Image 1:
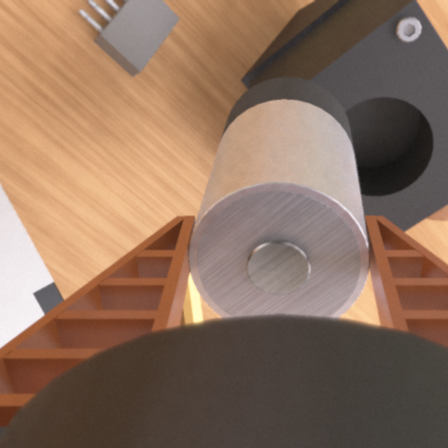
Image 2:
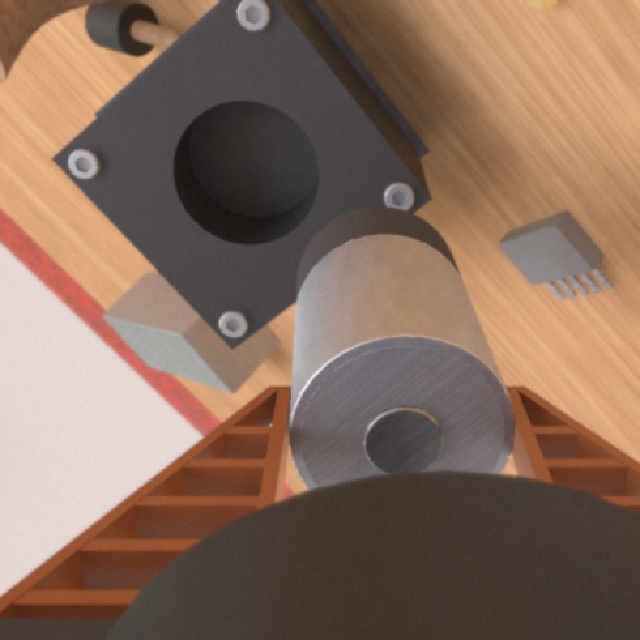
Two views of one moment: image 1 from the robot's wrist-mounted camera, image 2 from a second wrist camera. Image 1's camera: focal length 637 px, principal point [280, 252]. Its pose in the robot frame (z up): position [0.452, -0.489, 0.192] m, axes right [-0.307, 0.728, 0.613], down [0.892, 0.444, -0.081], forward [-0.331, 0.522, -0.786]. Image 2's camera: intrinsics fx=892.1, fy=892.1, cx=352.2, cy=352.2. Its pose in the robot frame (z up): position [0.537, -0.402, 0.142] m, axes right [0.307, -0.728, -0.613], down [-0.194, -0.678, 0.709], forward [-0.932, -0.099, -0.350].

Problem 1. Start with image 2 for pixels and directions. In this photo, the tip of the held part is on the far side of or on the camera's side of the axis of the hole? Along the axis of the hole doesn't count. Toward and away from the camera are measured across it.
far side

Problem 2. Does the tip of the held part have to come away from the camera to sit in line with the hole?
no

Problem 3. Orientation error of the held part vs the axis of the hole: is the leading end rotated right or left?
left
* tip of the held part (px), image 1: [287, 139]
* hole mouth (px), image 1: [379, 149]
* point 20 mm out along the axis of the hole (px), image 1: [389, 176]
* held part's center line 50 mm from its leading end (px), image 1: [280, 235]
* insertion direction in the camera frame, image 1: [0.00, -0.53, 0.85]
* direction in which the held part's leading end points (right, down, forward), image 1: [0.04, -0.53, 0.85]
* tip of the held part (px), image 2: [377, 283]
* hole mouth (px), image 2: [246, 175]
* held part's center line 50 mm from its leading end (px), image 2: [396, 401]
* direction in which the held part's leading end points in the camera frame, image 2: [-0.04, -0.44, 0.90]
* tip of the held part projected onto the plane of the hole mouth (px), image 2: [374, 238]
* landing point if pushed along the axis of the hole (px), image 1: [286, 102]
